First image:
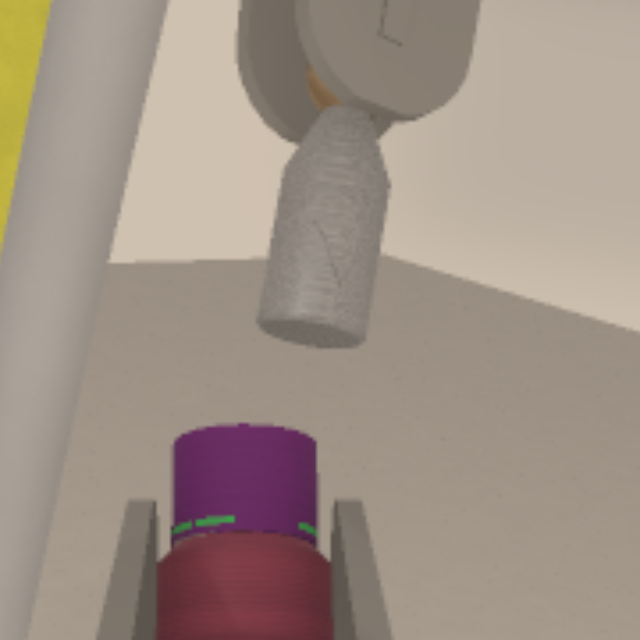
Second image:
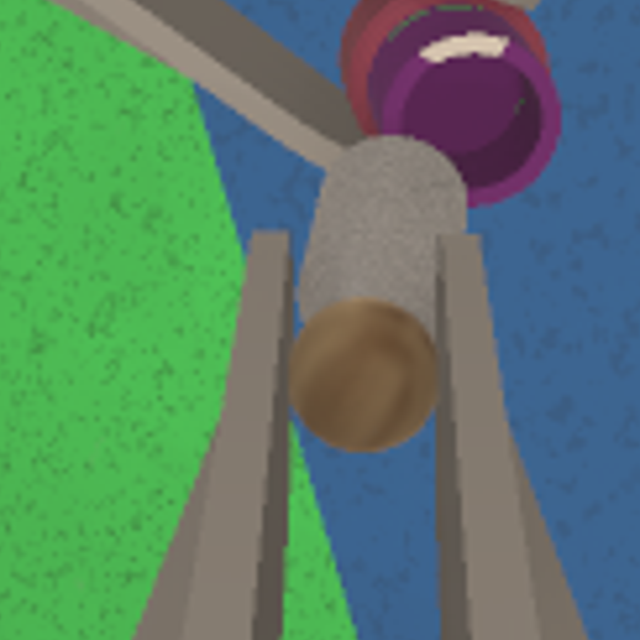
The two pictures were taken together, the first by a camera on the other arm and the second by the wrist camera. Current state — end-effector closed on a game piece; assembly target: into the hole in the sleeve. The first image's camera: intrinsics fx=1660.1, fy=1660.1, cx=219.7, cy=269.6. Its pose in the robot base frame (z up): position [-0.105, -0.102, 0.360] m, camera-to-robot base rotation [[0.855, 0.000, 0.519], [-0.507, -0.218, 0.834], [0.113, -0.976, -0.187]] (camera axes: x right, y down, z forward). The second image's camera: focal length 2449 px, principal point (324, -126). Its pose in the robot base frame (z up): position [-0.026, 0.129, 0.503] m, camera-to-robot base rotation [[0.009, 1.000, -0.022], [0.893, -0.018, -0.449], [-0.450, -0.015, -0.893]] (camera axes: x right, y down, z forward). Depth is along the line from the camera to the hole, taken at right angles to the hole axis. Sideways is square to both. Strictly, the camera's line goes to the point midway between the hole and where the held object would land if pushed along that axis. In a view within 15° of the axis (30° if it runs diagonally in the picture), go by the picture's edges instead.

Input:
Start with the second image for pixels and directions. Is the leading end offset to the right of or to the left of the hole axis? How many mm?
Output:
left, 8.9 mm

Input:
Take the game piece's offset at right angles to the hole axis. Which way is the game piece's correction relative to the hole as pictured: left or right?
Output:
Right

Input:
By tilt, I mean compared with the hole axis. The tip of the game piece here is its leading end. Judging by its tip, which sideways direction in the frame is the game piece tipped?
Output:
Right
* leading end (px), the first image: (310, 334)
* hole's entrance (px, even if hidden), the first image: (245, 445)
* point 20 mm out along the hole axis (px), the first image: (245, 277)
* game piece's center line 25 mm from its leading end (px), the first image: (346, 122)
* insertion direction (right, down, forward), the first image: [-0.01, 0.92, -0.39]
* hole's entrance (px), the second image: (472, 121)
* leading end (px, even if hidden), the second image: (394, 201)
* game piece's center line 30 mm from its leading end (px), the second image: (364, 370)
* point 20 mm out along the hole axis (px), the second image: (511, 194)
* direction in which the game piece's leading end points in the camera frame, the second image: [0.10, -0.27, 0.96]
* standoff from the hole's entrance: 11.0 mm
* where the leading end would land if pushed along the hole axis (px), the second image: (378, 161)
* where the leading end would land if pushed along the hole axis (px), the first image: (311, 431)

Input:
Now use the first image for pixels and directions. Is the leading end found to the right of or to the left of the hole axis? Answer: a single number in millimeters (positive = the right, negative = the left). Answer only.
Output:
7.2

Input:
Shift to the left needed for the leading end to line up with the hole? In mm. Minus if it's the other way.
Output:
7.2
